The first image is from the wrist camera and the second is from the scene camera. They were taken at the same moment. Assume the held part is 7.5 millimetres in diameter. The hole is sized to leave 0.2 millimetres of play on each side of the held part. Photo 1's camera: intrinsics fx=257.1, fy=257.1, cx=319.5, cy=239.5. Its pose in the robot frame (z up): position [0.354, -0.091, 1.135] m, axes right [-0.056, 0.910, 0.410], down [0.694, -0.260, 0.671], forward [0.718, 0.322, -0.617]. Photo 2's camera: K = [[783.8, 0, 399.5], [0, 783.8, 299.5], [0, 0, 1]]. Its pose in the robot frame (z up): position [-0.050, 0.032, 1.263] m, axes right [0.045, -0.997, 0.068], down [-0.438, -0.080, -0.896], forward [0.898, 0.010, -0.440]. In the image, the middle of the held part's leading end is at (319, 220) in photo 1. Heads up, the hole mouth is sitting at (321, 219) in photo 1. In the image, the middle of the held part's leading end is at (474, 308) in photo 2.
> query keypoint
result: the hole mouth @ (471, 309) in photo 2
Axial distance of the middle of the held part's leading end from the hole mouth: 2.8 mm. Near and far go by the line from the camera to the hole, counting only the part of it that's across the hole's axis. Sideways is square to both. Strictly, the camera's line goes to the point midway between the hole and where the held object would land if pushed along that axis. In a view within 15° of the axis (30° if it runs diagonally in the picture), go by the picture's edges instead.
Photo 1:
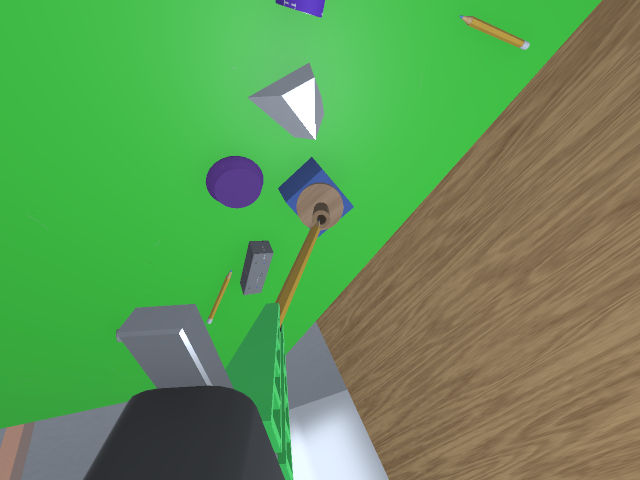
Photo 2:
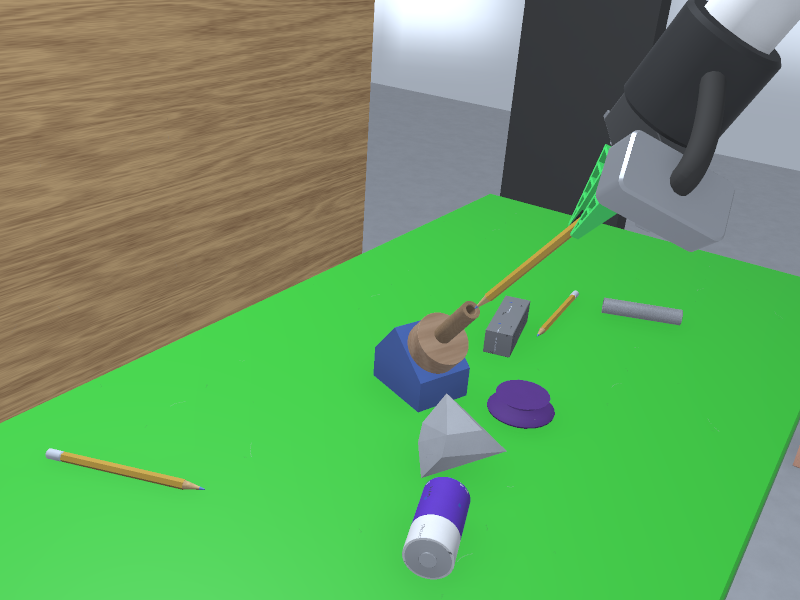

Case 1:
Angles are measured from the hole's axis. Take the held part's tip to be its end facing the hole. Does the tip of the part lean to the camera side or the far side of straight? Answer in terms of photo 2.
It leans to the camera side, by 20°.
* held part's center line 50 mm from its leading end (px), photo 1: (303, 255)
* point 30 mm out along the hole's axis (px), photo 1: (320, 227)
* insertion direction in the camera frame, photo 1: [0.01, -0.28, 0.96]
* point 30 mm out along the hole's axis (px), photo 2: (491, 292)
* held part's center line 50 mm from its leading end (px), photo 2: (520, 271)
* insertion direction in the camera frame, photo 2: [-0.42, 0.44, 0.79]
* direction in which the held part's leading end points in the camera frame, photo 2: [-0.63, 0.56, 0.54]
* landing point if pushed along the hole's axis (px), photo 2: (472, 310)
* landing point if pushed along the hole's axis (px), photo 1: (319, 219)
